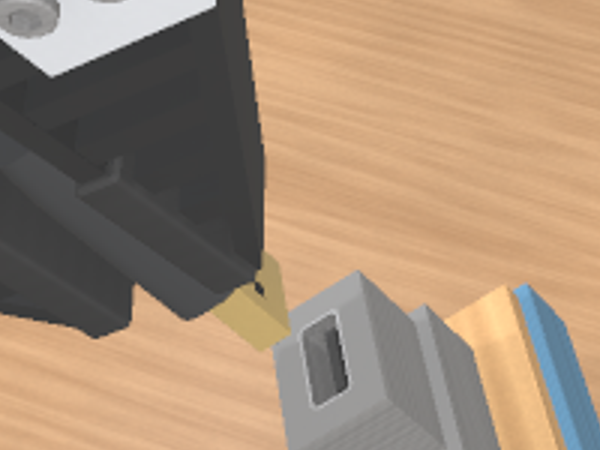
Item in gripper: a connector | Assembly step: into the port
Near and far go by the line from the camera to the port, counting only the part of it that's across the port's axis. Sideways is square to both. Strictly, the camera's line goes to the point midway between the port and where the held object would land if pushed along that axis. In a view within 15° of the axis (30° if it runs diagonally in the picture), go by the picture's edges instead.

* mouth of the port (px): (324, 359)
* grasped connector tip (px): (270, 307)
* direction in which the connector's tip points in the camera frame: [0.49, 0.57, 0.66]
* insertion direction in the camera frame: [0.48, 0.57, 0.66]
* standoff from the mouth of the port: 9.8 mm
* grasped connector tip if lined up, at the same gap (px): (275, 317)
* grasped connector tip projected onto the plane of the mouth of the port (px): (319, 348)

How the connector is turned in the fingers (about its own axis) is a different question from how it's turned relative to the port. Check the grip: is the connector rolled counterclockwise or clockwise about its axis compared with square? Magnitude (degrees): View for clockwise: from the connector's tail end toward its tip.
counterclockwise, 14 degrees

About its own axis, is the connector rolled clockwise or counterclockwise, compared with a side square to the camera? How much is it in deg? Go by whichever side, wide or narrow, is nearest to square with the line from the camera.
clockwise, 27 degrees

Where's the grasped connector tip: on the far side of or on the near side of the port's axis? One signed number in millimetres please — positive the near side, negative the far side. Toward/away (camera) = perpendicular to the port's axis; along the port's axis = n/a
-2.0

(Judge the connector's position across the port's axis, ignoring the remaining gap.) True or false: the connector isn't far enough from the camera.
False
